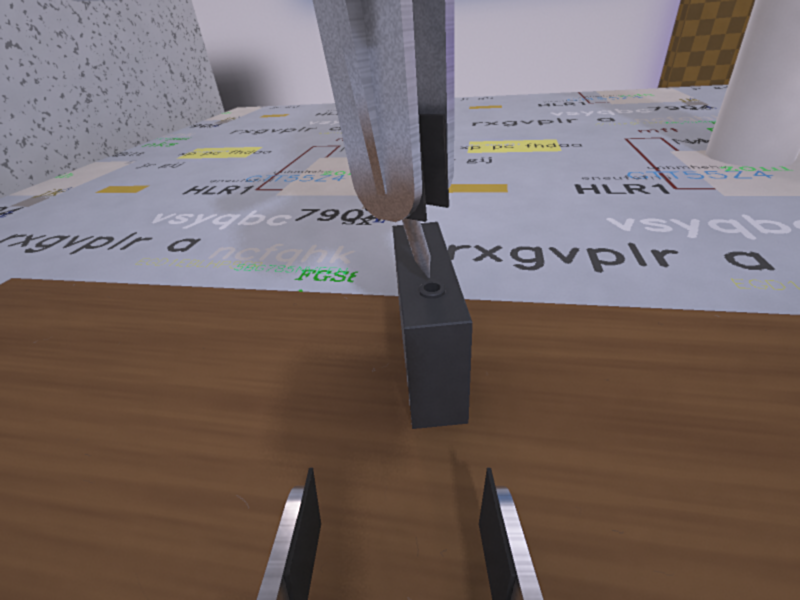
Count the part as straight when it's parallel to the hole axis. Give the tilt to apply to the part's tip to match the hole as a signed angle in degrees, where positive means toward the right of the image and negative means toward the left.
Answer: -13°

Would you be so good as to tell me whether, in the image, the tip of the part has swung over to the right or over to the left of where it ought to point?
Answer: It has swung 13° over to the right.

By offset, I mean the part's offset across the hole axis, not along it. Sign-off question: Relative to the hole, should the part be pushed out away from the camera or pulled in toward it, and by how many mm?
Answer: In toward the camera, 4.7 mm

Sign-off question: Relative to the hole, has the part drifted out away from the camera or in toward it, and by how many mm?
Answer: Out away from the camera, 4.7 mm

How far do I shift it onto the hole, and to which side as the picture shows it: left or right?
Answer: 1.0 mm to the right

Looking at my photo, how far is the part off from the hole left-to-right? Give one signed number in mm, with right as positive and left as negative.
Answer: -1.0 mm
